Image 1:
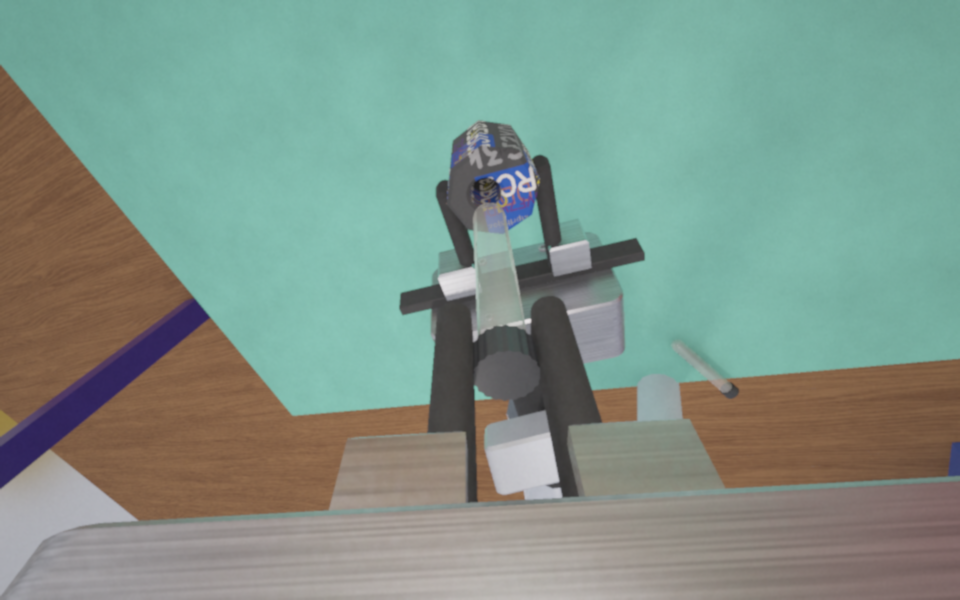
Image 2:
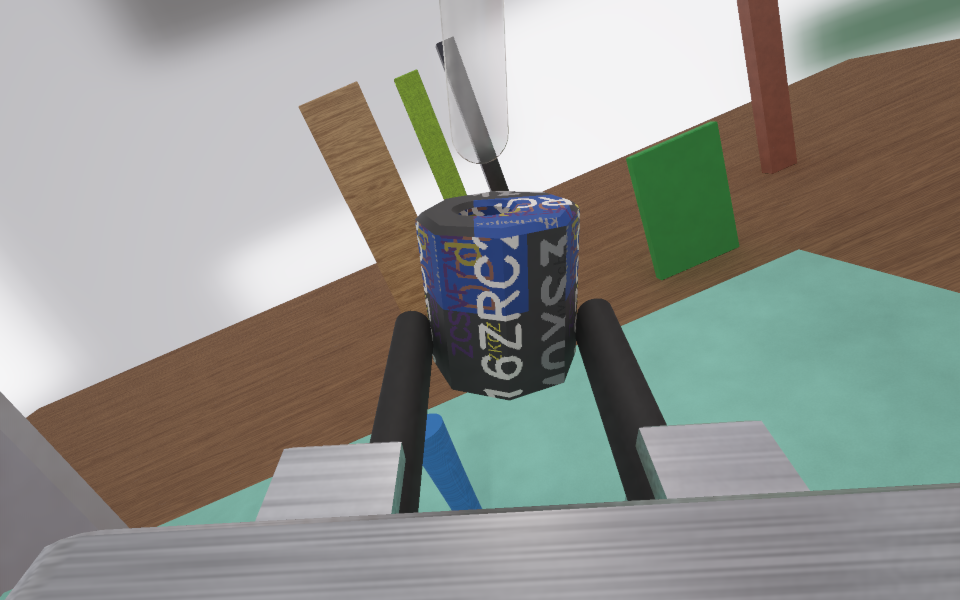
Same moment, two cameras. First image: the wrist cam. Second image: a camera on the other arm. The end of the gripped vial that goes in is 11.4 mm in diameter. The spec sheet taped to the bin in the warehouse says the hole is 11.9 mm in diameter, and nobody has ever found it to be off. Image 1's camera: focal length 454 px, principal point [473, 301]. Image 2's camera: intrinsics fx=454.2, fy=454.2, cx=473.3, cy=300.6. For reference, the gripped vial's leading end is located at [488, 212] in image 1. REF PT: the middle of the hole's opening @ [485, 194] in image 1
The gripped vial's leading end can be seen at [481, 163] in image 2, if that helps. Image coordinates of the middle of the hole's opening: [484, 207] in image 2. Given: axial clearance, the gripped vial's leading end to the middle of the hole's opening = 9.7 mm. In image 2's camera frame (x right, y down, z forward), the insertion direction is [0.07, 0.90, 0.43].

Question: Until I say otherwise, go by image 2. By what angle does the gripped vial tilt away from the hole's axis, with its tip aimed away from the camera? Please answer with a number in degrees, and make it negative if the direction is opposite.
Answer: 0

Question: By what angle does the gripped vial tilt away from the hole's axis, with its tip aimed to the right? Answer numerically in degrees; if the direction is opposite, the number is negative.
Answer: 0

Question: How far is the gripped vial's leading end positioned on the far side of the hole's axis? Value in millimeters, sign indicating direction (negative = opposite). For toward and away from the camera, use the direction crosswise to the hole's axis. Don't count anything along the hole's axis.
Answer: -3.1
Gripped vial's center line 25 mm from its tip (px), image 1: [492, 245]
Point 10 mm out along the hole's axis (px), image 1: [487, 205]
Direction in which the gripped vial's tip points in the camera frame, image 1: [-0.02, -0.57, 0.82]
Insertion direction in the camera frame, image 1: [-0.02, -0.57, 0.82]
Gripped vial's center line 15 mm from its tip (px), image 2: [476, 80]
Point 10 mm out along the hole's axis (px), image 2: [481, 159]
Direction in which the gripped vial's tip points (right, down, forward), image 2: [0.07, 0.90, 0.43]
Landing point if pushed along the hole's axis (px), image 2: [484, 210]
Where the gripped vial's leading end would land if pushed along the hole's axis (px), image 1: [487, 202]
